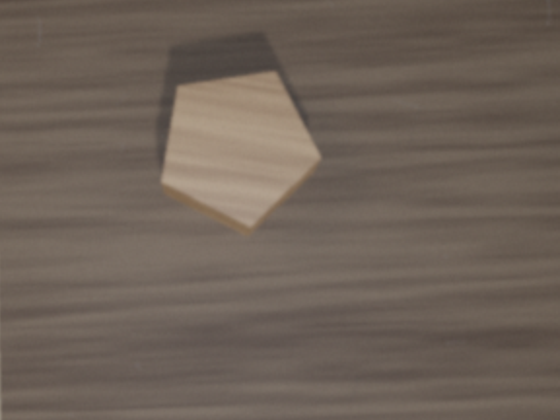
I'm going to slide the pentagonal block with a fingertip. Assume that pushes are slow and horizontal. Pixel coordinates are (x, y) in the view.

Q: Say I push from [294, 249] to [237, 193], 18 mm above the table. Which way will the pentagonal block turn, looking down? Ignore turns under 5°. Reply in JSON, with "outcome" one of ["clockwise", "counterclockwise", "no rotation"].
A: {"outcome": "clockwise"}
